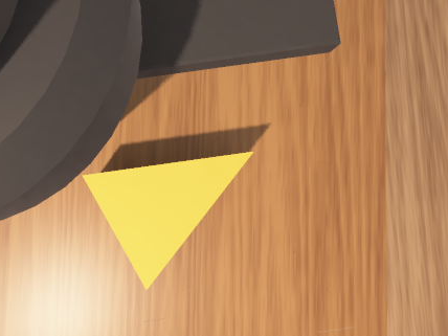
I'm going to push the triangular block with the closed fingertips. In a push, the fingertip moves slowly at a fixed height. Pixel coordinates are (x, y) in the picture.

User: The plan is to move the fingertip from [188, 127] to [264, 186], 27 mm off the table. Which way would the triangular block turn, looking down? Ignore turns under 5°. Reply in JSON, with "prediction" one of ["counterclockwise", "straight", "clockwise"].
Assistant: {"prediction": "clockwise"}
